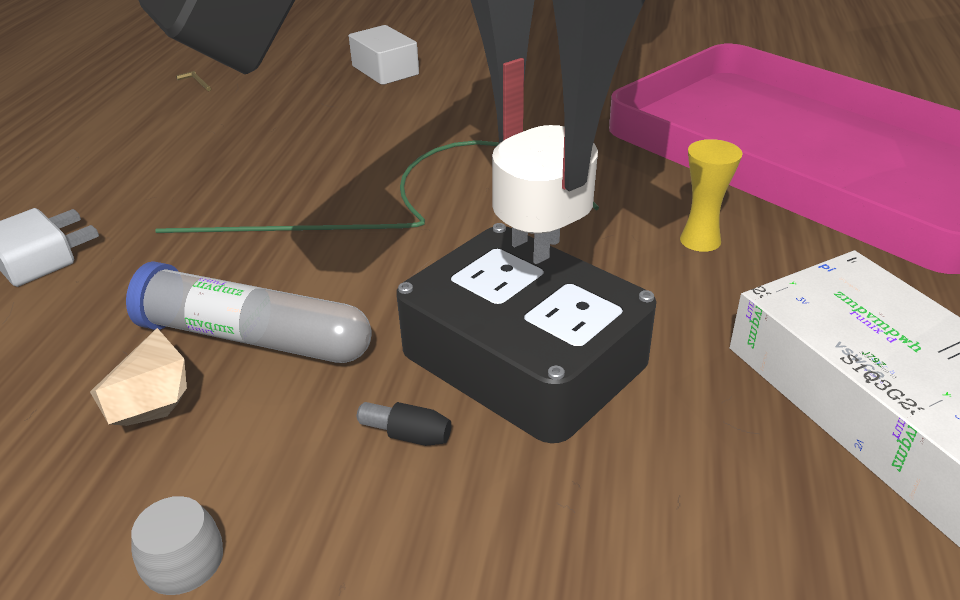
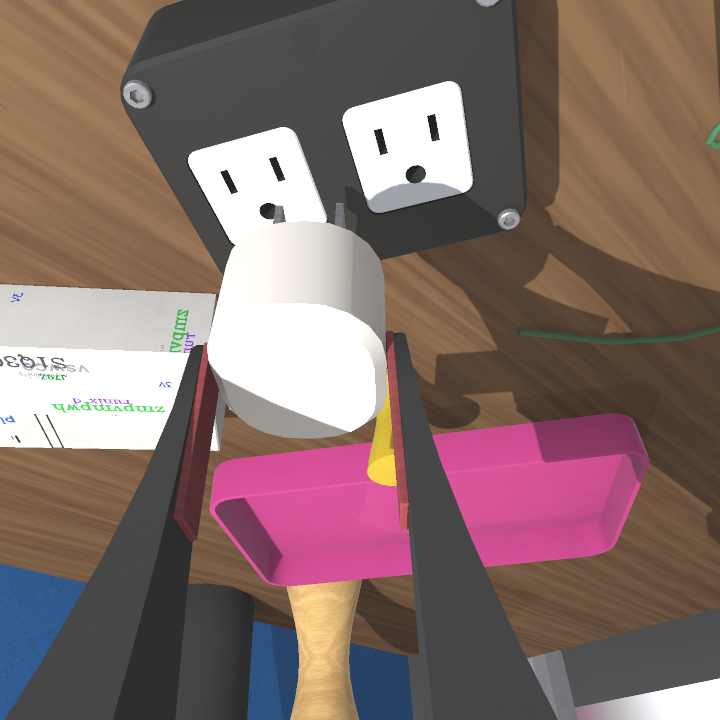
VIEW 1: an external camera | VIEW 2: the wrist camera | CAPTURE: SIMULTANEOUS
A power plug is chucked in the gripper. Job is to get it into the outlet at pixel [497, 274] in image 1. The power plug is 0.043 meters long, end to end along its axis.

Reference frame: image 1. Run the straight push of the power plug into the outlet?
Not yet. Swing the power plug's rear end 3° away from the camera, pivoting on its tip. Twist it 12° counterclockwise, as seen from its rear end. Shift the power plug 17 mm left and 17 mm away from the camera. Then push it straight in.
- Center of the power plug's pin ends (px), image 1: (541, 247)
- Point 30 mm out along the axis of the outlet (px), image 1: (496, 212)
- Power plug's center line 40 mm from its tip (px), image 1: (545, 154)
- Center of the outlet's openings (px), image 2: (411, 153)
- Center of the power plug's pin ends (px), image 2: (314, 235)
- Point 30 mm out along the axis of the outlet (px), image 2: (425, 231)
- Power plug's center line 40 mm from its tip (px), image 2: (300, 375)
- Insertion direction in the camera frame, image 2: [-0.04, -0.76, 0.64]
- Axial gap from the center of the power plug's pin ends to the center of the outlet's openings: 25 mm
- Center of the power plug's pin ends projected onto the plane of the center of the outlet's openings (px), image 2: (314, 171)
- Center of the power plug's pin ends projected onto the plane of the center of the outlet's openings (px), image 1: (539, 300)
